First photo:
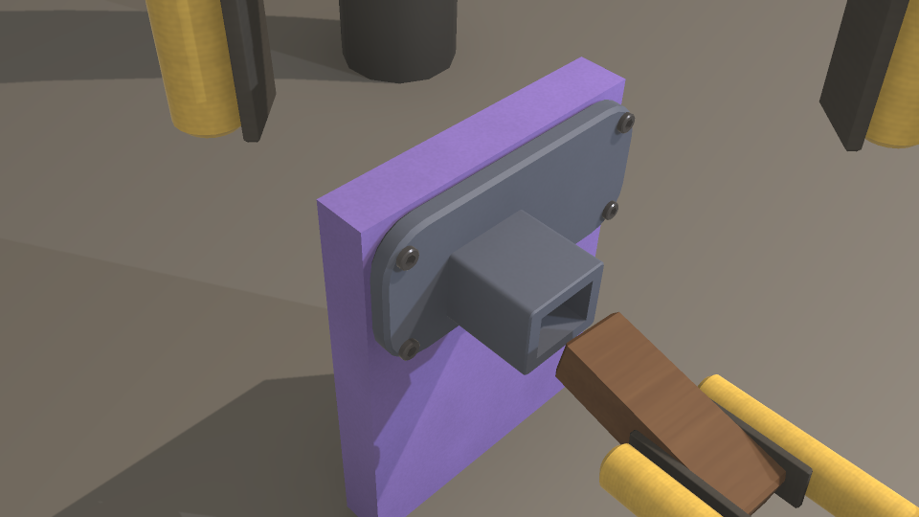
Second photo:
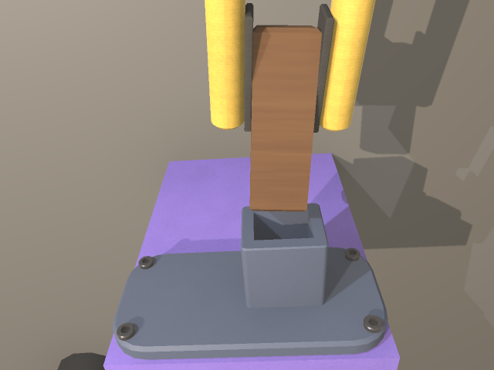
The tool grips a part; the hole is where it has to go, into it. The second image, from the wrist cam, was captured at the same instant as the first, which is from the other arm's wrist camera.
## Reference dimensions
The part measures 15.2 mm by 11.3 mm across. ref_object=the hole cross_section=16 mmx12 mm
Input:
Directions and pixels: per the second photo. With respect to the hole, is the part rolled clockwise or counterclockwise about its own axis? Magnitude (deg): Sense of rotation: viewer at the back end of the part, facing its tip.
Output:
0°
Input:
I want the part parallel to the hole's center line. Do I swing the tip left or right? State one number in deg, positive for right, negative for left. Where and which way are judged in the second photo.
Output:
4
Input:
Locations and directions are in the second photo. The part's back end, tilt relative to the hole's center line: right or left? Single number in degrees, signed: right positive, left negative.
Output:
4
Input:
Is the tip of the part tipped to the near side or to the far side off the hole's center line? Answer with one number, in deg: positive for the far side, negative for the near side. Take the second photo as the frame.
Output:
-10
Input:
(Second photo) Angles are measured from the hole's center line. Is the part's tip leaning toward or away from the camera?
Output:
It's leaning toward the camera.
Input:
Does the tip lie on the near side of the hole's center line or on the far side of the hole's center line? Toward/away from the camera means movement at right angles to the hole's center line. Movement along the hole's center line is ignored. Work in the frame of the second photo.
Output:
Far side
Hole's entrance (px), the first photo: (564, 319)
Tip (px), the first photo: (583, 340)
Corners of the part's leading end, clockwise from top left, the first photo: (566, 343), (611, 313), (600, 339), (556, 368)
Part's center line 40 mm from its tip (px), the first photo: (728, 485)
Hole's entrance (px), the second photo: (282, 224)
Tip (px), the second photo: (276, 203)
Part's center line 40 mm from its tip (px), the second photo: (284, 54)
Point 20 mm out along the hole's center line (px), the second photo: (281, 163)
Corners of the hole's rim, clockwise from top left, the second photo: (253, 212), (308, 209), (314, 237), (253, 240)
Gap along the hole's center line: 5 mm
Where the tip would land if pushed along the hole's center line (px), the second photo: (277, 216)
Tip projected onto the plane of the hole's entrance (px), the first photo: (566, 328)
